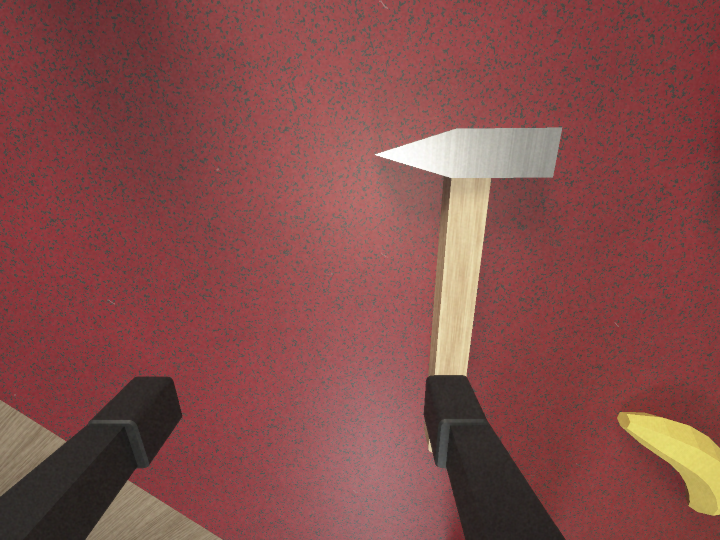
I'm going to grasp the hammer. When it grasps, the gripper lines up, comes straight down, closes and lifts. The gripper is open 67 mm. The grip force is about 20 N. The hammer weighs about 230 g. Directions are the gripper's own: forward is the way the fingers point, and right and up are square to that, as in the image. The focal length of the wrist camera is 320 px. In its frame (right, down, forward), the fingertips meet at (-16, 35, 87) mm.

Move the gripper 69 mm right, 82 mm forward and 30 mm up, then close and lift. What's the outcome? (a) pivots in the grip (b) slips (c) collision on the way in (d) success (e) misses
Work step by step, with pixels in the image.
Open fingertips: (401, 224) and (542, 223)
Their height above the table: 17 mm
Way in: clear.
Between the pads: nothing. They close 2 mm short of it.
Answer: e

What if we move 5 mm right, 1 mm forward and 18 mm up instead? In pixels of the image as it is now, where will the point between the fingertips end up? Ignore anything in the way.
(316, 336)

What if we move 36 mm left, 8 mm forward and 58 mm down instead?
(215, 513)

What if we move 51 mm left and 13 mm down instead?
(127, 432)

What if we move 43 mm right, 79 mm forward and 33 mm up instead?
(418, 218)

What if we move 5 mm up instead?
(299, 380)

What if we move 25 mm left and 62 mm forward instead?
(270, 300)

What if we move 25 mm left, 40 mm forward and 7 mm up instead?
(252, 307)

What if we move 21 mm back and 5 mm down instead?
(285, 483)
